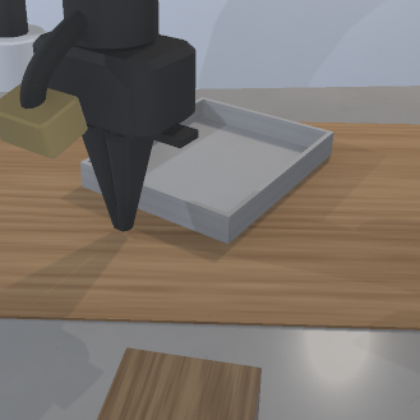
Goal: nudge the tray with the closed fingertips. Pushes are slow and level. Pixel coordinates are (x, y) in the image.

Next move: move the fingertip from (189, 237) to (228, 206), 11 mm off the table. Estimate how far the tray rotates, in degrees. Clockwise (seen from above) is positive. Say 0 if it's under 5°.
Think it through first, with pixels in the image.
In the image, it goes mostly right.
The center of mass is at (212, 163). Projected to the push's height, it's at (213, 157).
The push's line passes below the center of mass.
Pushing right, below the center of mass, turns it counterclockwise.
Answer: -8
